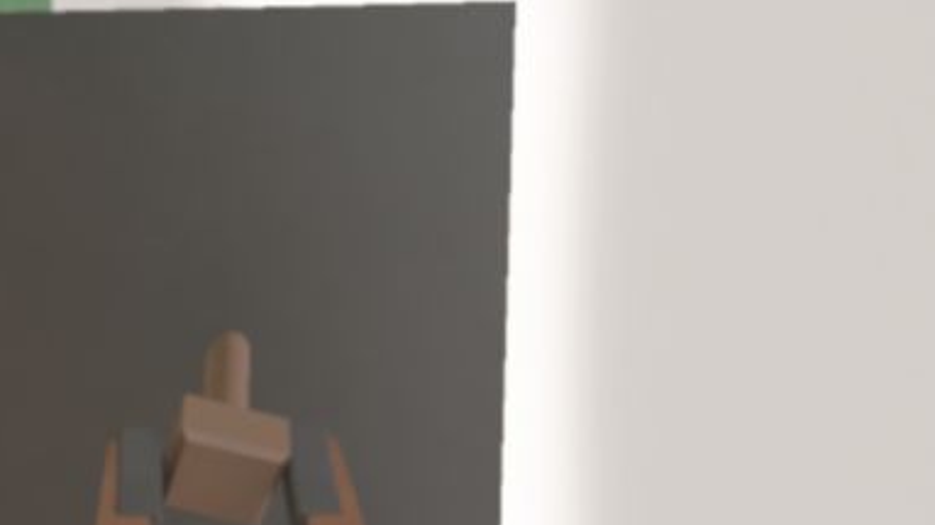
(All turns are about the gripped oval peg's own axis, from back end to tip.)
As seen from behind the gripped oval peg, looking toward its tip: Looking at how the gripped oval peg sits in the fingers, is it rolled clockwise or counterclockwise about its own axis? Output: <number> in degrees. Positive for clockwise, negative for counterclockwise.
15
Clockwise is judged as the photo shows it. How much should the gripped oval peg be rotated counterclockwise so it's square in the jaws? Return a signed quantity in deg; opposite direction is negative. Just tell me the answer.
15
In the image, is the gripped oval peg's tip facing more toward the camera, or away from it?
away
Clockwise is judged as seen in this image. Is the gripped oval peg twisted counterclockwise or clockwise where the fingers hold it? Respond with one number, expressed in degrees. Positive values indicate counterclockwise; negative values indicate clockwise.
-15
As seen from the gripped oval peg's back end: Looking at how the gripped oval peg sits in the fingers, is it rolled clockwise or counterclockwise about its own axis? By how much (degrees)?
clockwise, 15°
